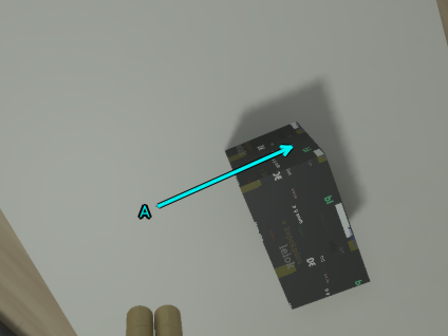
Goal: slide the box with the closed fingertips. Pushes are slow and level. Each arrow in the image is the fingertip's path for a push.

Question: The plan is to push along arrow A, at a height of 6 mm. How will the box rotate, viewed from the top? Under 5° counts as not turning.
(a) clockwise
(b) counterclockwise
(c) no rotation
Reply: a

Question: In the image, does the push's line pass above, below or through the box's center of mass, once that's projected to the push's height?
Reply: Above it

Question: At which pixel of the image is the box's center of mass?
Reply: [294, 213]

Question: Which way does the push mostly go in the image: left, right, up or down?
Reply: right

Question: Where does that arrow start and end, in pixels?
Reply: From [158, 205] to [290, 147]
